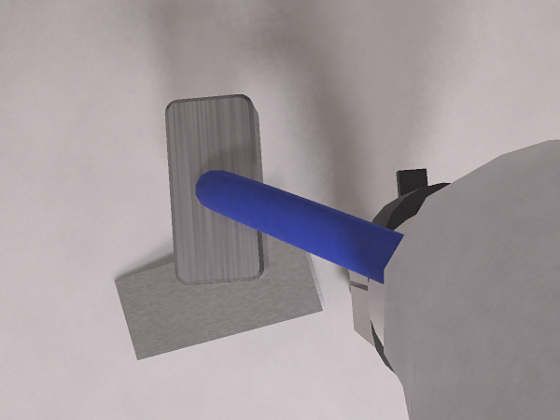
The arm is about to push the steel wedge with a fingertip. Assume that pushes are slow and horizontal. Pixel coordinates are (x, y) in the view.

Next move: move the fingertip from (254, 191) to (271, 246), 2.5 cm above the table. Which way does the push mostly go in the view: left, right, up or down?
down

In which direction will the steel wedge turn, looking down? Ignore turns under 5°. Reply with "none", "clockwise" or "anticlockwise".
clockwise
